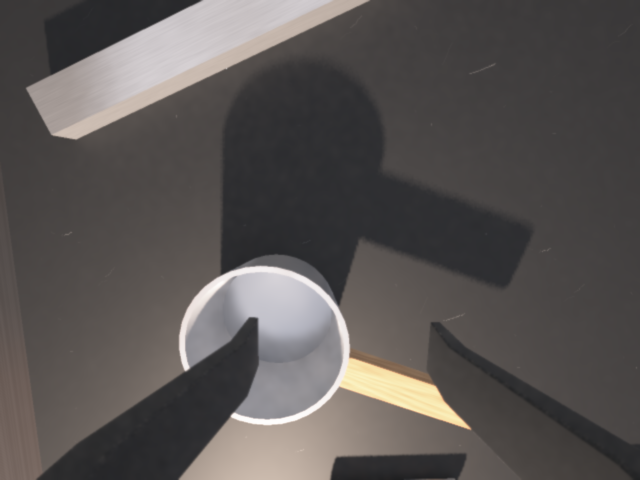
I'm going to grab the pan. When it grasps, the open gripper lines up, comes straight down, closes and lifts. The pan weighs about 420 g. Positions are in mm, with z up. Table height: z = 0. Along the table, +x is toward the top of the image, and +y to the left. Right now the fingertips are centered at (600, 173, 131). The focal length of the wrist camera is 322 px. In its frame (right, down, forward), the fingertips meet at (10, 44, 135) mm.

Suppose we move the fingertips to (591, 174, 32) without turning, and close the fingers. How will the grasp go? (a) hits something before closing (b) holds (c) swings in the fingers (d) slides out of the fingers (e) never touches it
b
